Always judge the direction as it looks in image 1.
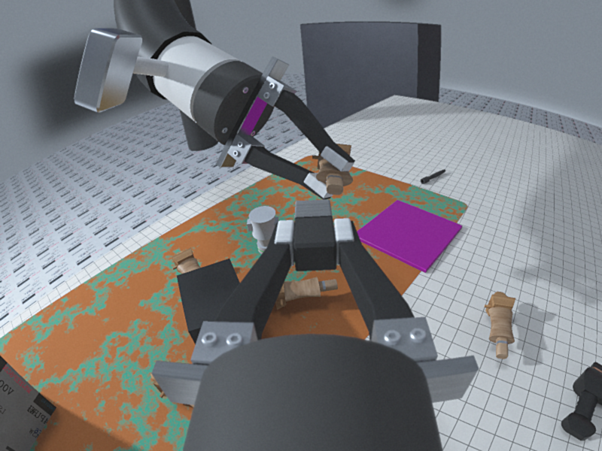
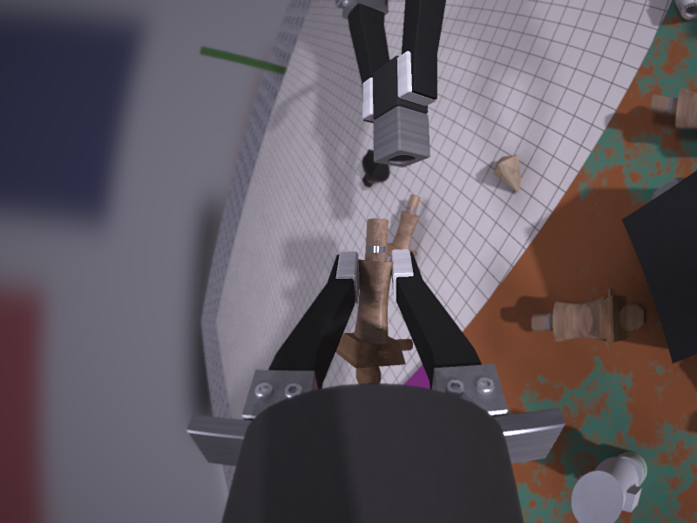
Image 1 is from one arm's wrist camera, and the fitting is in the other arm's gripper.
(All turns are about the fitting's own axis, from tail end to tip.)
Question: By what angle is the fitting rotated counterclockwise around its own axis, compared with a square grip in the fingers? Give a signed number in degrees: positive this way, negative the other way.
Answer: +25.5
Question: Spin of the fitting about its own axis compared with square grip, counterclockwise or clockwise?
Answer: counterclockwise
